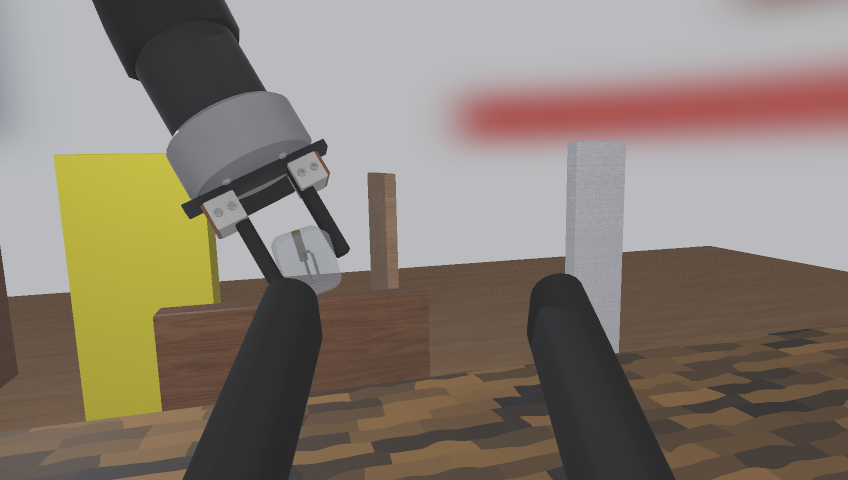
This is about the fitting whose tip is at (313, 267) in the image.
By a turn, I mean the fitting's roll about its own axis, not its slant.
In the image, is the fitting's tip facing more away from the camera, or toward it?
toward
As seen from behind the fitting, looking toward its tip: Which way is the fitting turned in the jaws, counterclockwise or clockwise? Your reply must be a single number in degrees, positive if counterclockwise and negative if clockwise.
10
